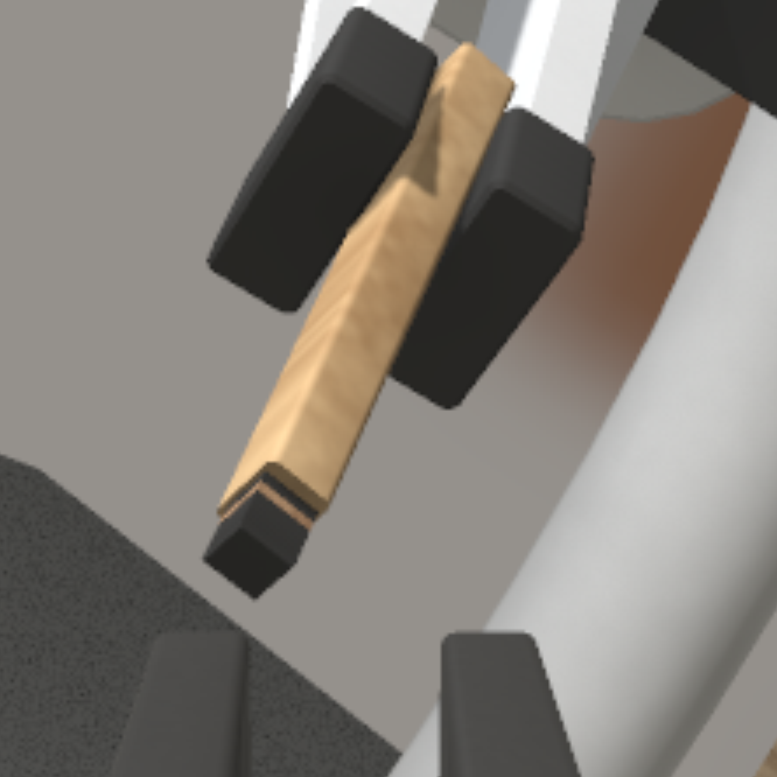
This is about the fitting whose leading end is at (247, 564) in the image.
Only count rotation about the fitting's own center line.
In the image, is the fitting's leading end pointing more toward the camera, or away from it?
Toward

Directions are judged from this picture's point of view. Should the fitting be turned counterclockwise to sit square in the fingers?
Yes
